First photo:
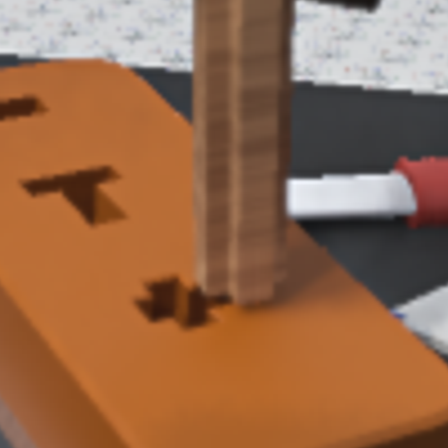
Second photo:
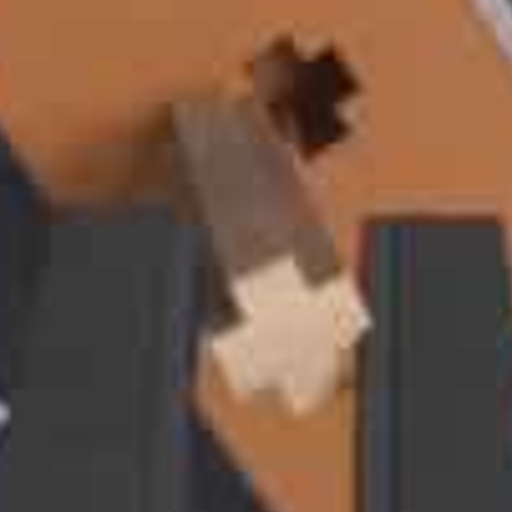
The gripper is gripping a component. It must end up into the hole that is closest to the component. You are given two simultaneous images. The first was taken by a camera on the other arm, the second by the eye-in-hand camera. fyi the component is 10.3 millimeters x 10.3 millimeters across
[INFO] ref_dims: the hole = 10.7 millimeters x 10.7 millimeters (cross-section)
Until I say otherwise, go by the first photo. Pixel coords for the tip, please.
(240,280)
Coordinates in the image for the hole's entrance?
(181,300)
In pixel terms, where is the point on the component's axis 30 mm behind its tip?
(242,61)
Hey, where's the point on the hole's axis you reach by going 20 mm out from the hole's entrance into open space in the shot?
(194,155)
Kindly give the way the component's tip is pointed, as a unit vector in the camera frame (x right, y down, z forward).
[-0.01, 0.78, 0.63]
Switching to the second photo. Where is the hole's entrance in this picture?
(295,101)
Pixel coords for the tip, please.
(219,144)
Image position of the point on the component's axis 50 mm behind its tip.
(287,326)
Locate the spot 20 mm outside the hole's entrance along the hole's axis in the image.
(306,169)
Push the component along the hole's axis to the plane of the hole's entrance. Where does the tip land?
(219,139)
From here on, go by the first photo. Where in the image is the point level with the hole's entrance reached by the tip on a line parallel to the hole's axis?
(238,291)
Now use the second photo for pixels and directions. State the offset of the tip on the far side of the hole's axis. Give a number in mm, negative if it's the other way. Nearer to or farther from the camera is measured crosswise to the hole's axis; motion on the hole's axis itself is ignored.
2.9
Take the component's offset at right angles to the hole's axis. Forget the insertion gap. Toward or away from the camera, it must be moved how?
Toward the camera
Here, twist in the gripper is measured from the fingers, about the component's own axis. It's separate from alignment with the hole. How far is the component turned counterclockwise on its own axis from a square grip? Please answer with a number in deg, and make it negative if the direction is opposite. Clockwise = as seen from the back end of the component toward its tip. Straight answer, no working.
26
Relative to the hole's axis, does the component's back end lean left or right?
Right
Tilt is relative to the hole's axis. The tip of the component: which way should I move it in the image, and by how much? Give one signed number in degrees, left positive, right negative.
-5°
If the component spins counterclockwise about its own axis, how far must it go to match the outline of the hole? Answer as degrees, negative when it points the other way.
9
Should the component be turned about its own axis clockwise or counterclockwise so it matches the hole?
Counterclockwise
